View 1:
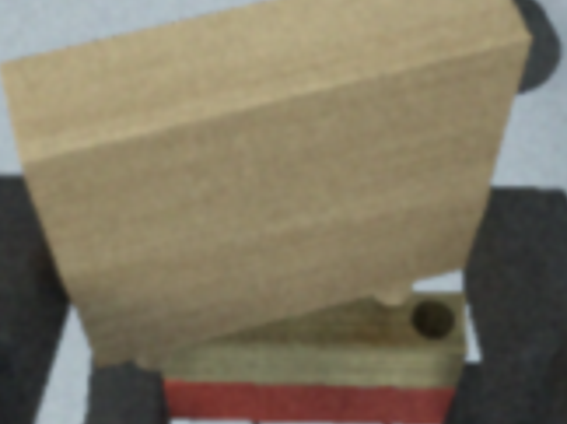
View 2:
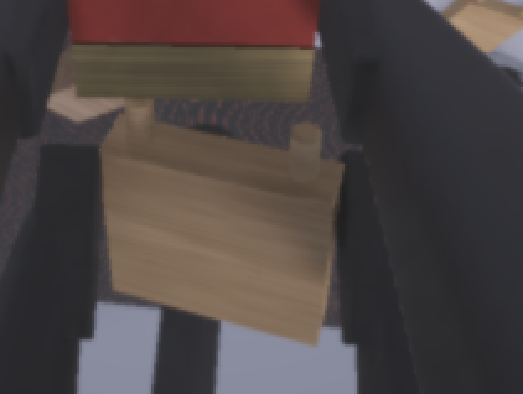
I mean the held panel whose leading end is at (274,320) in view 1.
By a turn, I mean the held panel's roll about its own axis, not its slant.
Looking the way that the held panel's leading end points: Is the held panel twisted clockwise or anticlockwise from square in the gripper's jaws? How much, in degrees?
17.4 deg anticlockwise
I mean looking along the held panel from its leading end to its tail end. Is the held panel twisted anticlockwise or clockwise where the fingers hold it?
clockwise
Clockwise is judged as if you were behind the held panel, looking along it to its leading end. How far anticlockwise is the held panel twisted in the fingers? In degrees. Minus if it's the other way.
17.4
